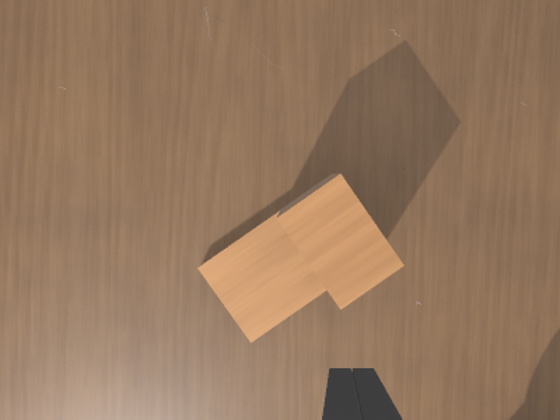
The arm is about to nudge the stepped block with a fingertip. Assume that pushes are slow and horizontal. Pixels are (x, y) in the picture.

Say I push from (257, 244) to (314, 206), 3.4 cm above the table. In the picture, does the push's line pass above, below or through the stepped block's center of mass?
Above it

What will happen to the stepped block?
It slides, and turns clockwise by about 25° (seen from above).
